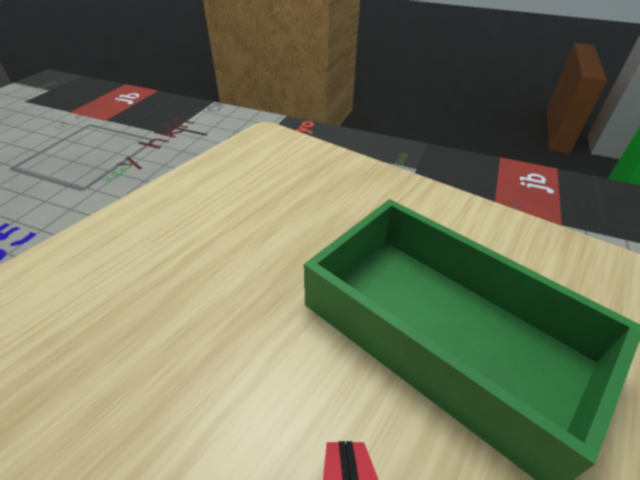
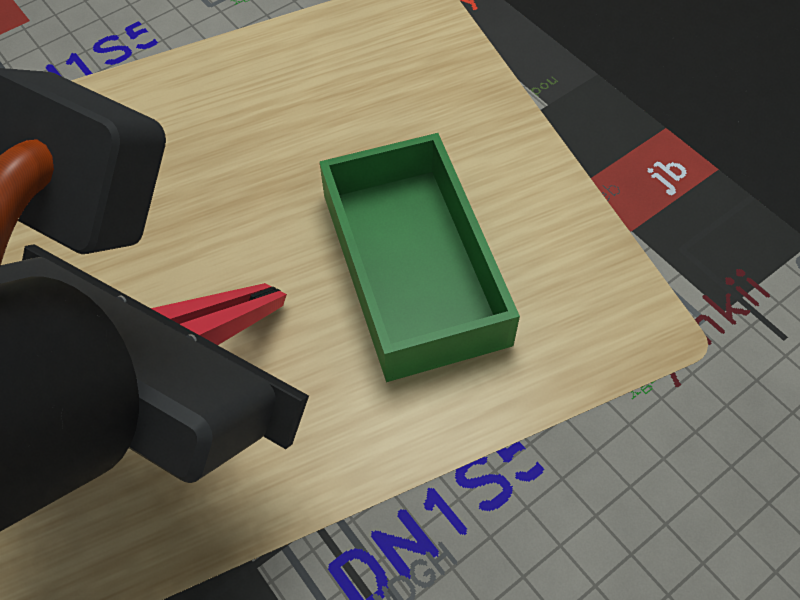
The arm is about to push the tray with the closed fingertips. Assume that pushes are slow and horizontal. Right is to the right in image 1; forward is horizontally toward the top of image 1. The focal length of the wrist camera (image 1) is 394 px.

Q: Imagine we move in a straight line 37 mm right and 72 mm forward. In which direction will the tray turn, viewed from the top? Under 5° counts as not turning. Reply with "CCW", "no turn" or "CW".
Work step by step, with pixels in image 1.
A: The push goes from (345, 449) to (416, 286).
In image 1, it goes mostly up.
The center of mass is at (451, 320). Projected to the push's height, it's at (449, 324).
The push's line passes left of the center of mass.
Pushing up, left of the center of mass, turns it clockwise.
Answer: CW

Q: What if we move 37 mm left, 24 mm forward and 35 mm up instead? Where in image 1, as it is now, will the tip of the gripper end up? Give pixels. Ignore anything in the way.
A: (232, 327)
